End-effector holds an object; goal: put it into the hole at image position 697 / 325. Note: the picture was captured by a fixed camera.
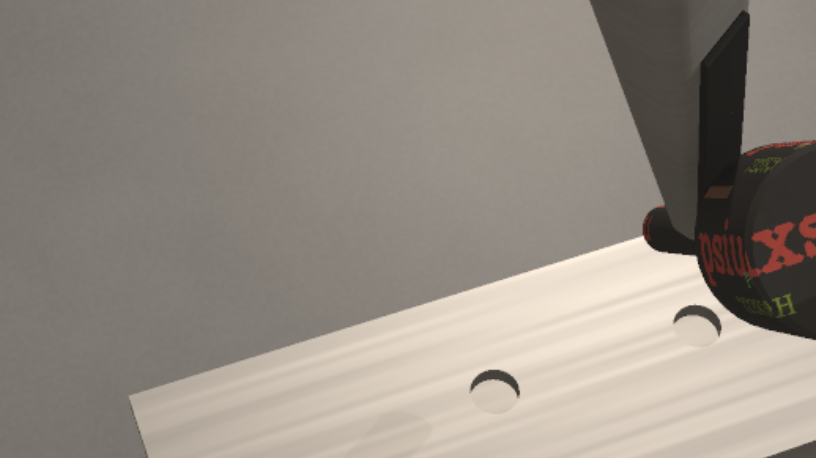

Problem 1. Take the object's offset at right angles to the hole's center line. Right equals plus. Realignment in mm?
6 mm

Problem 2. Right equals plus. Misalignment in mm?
-6 mm

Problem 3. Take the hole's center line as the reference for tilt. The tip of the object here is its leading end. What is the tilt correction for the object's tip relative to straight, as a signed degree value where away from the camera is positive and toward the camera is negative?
-29.9°

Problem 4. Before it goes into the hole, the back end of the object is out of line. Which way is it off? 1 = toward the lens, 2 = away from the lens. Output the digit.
1

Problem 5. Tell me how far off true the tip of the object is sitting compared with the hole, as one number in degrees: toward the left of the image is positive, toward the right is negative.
15.1°

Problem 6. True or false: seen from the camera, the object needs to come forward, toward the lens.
False

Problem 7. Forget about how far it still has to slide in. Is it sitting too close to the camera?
Yes

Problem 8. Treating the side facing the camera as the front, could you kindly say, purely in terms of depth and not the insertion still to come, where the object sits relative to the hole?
In front of it
